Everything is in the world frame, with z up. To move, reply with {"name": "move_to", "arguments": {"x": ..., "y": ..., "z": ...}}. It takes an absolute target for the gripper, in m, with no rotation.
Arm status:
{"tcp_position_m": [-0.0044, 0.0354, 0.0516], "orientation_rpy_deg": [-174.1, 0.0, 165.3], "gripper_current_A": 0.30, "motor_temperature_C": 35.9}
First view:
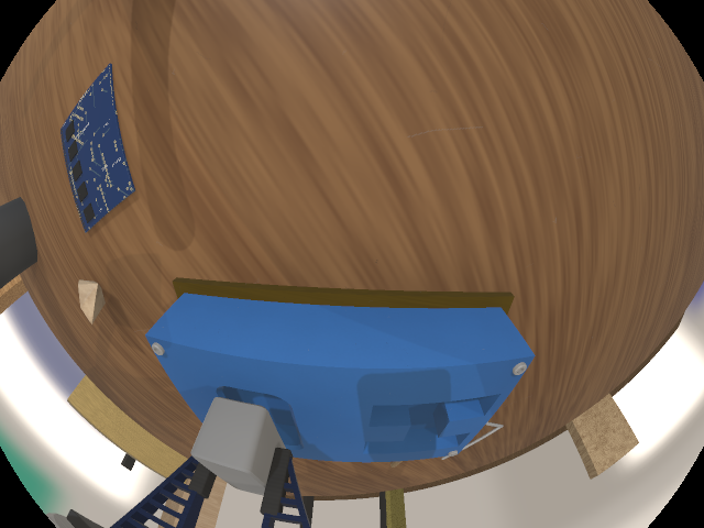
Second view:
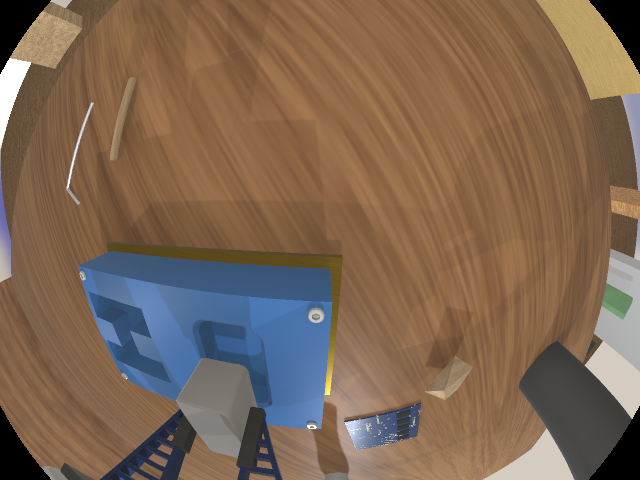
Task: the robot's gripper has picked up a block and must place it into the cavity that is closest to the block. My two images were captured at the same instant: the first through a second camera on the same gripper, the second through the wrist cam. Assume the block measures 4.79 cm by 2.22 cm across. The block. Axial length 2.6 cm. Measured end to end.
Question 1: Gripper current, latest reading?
0.30 A
